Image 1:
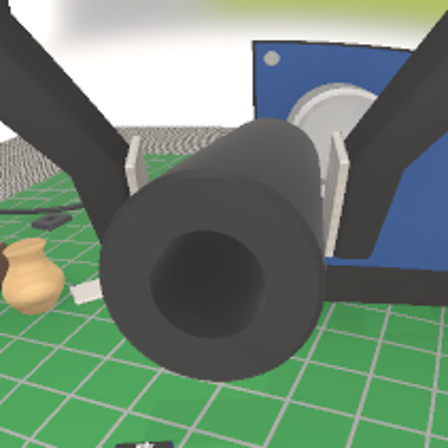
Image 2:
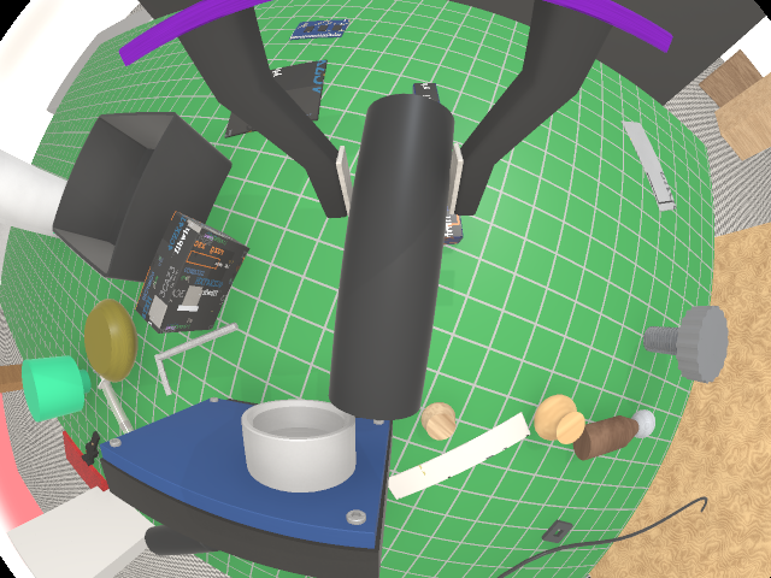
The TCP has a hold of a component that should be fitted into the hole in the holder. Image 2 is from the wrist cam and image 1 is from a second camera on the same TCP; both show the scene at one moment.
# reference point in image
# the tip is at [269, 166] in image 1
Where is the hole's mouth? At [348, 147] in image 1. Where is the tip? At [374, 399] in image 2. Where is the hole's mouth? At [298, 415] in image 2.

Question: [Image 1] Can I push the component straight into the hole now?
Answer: Not yet. Swing the component's rear end 6° right and 5° toward the bottom of the picture, pivoting on its tip. Move the component 26.4 mm right and 7.0 mm toward the top of the picture. Then push it straight in.
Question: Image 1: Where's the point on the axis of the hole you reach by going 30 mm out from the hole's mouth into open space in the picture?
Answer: [365, 169]
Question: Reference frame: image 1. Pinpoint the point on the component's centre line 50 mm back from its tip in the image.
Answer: [251, 199]
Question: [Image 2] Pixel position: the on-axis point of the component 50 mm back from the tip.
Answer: [392, 257]
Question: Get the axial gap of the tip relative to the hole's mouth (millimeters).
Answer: 6.8 mm
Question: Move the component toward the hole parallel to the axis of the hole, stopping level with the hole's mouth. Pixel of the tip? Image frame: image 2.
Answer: [374, 416]
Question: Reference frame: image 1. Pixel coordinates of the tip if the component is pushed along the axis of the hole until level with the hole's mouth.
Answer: [268, 162]
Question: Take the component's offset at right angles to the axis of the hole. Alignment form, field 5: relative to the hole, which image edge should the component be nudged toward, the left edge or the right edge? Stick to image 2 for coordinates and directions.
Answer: Left edge
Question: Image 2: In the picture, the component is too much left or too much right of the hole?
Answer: Too much right
